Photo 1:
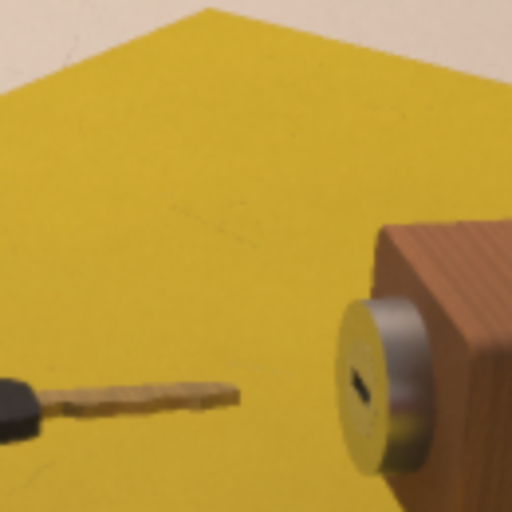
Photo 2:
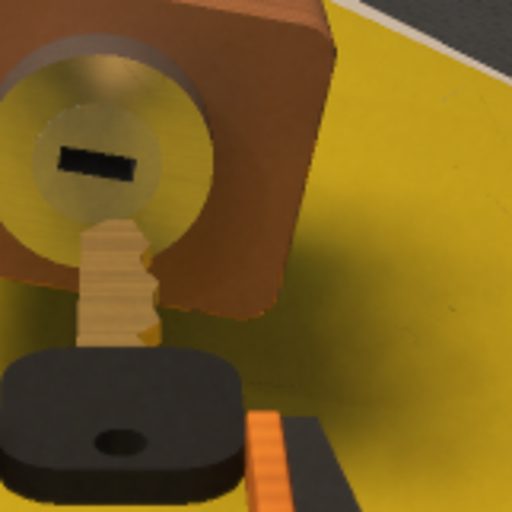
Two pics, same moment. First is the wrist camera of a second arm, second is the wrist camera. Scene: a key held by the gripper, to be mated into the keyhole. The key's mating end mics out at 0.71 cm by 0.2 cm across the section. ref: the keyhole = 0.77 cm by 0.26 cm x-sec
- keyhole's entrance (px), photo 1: (360, 387)
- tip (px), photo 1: (237, 395)
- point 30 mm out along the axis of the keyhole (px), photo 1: (137, 402)
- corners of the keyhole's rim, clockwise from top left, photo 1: (353, 365), (370, 392), (368, 410), (351, 383)
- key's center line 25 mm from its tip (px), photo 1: (44, 406)
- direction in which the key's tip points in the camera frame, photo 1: [0.96, -0.04, 0.27]
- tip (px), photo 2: (120, 228)
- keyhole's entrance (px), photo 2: (97, 164)
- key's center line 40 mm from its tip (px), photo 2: (120, 455)
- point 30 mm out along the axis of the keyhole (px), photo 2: (93, 299)
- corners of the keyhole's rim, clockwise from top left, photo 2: (61, 145), (137, 158), (132, 182), (56, 169)
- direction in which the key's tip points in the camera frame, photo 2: [0.00, -0.35, 0.94]
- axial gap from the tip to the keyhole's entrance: 17.4 mm
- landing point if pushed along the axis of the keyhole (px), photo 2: (121, 156)
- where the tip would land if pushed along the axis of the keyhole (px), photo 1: (366, 386)

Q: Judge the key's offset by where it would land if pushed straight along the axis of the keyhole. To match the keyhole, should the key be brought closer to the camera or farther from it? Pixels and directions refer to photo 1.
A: Farther

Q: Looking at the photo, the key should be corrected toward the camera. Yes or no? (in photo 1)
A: No

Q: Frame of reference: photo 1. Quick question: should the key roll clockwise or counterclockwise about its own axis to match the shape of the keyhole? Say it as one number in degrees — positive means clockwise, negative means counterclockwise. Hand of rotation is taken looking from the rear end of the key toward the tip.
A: 11

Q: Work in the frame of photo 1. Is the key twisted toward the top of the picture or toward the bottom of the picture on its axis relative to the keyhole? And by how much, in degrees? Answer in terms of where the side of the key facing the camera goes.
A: up, 11°

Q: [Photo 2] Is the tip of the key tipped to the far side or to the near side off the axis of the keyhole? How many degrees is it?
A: 0°

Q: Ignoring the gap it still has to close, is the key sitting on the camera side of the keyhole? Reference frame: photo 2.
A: Yes

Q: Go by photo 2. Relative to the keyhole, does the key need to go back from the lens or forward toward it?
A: Back from the lens, 0.9 mm.
